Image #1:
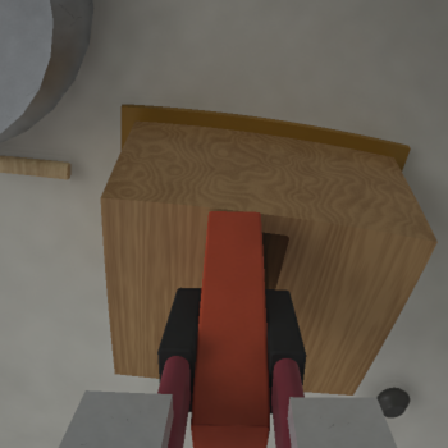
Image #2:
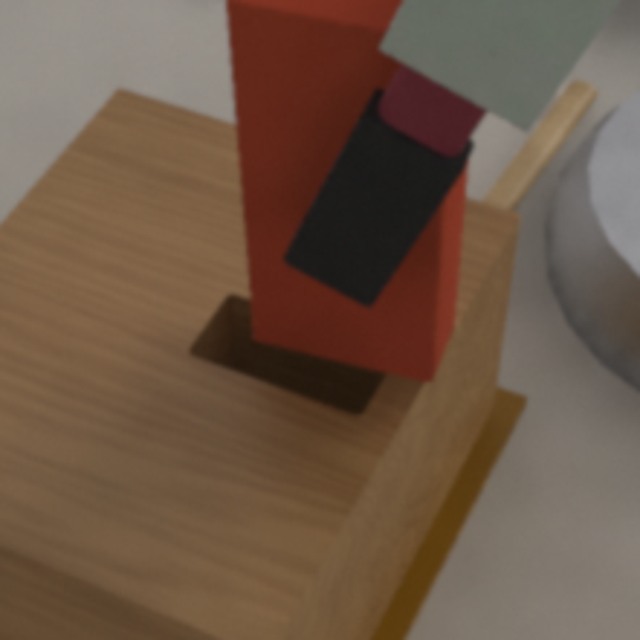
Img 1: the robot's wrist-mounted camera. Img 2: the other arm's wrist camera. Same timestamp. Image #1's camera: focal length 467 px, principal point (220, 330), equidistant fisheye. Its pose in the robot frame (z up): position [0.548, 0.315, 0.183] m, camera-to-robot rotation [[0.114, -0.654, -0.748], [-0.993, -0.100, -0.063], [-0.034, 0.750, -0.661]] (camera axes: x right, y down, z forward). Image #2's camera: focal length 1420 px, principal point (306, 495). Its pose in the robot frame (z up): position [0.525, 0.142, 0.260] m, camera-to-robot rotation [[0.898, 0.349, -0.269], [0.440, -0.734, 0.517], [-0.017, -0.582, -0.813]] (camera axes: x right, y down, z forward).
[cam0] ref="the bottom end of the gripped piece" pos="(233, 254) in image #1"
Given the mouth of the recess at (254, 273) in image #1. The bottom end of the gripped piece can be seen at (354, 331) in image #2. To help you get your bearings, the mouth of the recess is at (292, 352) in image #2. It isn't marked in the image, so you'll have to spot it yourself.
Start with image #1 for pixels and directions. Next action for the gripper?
Turn the gripped piece 7 degrees clockwise, as seen from its tail end. Shift the gripped piece 6.9 mm right and 9.7 mm farther from the camera. Then push it straight in.
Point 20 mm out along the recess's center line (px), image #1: (255, 316)
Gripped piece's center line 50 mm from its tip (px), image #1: (231, 382)
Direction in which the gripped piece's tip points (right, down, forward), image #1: [0.03, -0.76, 0.65]
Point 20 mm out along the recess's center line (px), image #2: (289, 275)
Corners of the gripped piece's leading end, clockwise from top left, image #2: (281, 281), (456, 322), (431, 385), (252, 340)
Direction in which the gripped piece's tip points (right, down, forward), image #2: [0.03, 0.58, 0.81]
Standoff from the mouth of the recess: 1.5 mm
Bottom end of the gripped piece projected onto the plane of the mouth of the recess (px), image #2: (354, 337)
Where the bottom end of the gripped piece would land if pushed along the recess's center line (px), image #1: (234, 251)
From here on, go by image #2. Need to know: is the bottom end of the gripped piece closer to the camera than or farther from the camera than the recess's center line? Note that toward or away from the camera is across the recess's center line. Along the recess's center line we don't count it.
Farther
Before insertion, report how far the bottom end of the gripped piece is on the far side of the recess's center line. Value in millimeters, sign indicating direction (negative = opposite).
3.7
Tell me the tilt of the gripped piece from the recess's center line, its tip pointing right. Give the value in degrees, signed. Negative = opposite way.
1
